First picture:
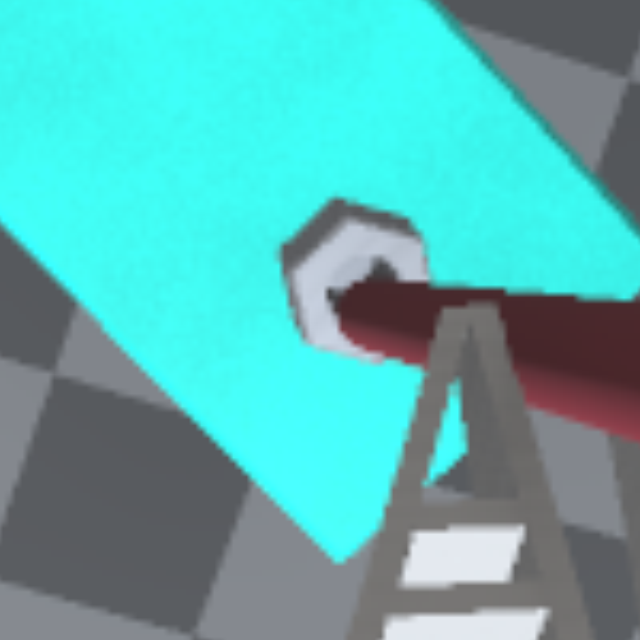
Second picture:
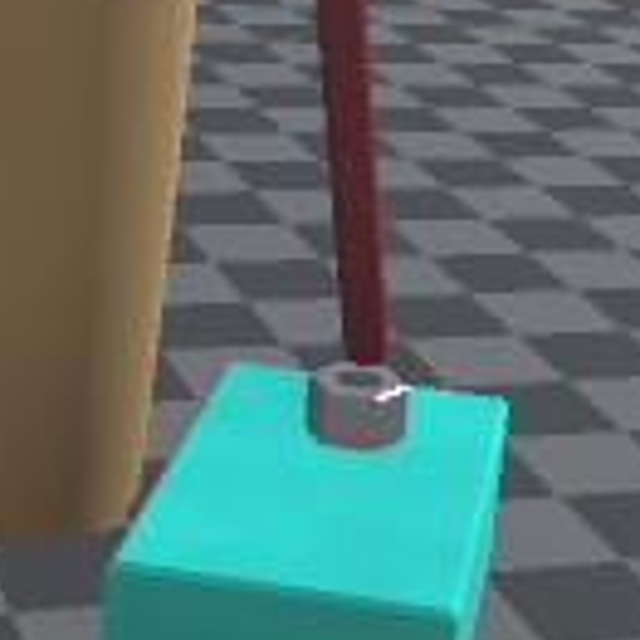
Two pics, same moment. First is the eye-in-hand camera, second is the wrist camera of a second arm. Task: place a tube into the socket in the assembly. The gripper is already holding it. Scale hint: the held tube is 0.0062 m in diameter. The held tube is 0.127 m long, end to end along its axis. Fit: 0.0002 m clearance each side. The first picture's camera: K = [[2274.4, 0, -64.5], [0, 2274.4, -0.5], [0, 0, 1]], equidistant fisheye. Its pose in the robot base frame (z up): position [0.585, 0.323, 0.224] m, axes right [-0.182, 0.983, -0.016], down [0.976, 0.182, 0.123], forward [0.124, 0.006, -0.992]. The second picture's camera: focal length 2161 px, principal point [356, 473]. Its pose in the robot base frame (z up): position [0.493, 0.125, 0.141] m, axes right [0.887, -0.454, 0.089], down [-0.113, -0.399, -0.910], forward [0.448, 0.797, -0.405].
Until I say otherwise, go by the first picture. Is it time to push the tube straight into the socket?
Not yet. Swing the tube's tail end 3° right and 13° toward the bottom of the picture, pivoting on its tip. Shift the tube 1.0 mm toward the top of the picture. Then push it straight in.
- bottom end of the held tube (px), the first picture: [371, 314]
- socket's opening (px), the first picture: [365, 292]
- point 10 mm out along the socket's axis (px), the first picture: [385, 321]
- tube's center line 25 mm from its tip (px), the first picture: [415, 323]
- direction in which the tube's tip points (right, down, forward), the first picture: [0.06, 0.11, 0.99]
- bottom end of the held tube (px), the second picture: [367, 354]
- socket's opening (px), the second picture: [358, 379]
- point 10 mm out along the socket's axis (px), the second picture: [365, 310]
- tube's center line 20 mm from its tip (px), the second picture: [357, 223]
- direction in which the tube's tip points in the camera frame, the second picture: [0.07, 0.83, 0.56]
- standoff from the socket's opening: 3.5 mm
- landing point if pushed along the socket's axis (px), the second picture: [364, 377]
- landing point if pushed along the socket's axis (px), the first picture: [365, 303]

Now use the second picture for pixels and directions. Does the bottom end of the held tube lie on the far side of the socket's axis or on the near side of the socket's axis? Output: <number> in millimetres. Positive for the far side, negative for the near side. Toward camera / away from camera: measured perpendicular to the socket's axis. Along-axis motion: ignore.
0.7
